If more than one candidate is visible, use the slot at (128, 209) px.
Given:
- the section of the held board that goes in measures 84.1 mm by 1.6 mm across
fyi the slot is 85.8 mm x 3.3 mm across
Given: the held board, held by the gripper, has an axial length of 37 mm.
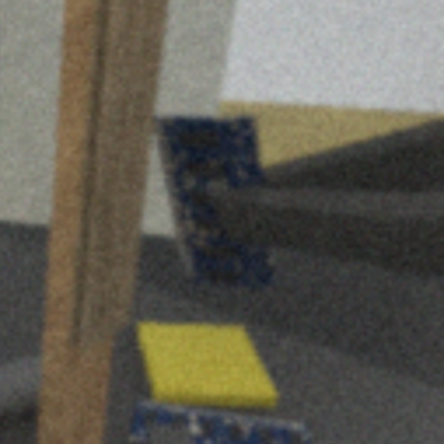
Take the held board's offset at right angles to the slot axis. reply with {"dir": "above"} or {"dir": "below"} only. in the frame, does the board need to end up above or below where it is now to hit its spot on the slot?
{"dir": "below"}

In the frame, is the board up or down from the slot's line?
It's up from the line in the frame.

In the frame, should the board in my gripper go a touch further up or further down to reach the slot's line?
down

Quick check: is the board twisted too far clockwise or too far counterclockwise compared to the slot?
counterclockwise

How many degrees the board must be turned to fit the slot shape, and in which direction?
28° clockwise

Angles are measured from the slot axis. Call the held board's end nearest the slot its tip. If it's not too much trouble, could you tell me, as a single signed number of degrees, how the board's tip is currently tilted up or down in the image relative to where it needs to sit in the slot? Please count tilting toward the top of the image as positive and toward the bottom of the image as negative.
-11°

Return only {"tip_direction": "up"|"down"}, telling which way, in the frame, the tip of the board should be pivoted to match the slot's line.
{"tip_direction": "up"}

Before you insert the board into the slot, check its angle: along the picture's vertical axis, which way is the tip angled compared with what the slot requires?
Down

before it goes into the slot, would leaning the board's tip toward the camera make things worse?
yes

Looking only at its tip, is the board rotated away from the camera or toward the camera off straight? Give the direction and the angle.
Toward the camera, 5°

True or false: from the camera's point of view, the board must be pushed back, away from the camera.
False

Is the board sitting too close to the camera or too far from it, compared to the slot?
Too far

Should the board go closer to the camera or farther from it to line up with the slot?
Closer
